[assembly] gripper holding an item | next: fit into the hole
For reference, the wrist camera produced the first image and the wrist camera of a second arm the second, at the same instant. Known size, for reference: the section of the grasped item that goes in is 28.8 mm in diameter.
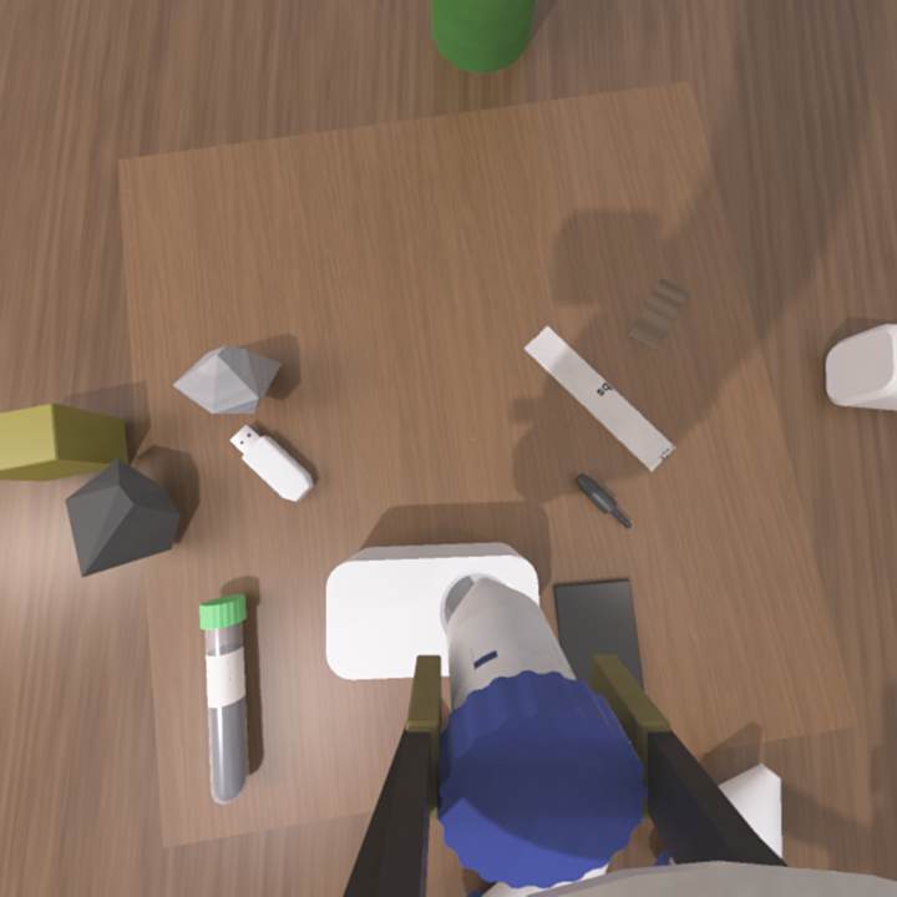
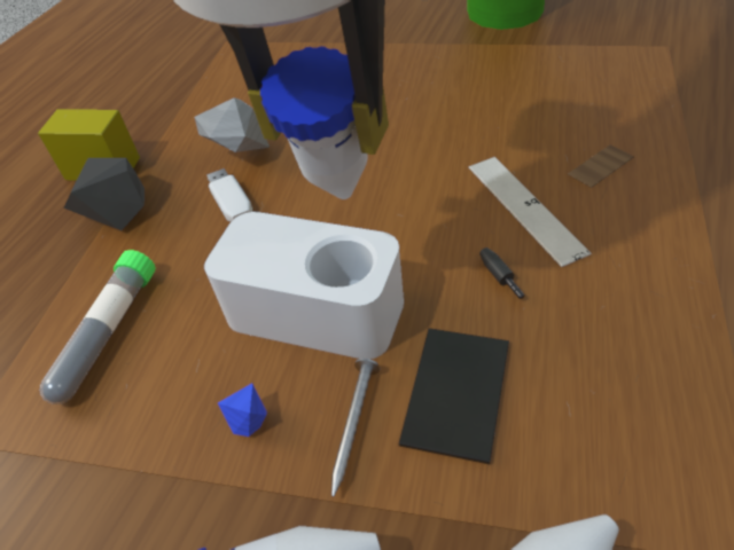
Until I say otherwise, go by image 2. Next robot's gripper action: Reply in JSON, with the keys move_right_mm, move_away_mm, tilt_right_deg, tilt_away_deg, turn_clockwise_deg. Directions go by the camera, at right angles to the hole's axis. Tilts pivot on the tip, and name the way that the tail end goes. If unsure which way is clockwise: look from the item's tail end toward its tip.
{"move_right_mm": -7.1, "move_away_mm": -15.0, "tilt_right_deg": 5, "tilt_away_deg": 16, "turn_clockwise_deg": 0}
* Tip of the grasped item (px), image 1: (484, 586)
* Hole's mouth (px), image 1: (480, 611)
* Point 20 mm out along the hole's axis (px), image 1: (485, 628)
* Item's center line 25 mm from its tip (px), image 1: (496, 632)
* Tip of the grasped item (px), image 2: (344, 192)
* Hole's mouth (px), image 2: (340, 260)
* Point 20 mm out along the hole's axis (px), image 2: (335, 229)
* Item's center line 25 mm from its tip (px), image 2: (333, 159)
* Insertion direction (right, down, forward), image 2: [0.09, 0.66, 0.75]
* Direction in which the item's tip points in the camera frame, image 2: [0.14, 0.42, 0.90]
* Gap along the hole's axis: 27.5 mm
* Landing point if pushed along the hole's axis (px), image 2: (351, 235)
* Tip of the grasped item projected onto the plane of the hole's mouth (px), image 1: (477, 570)
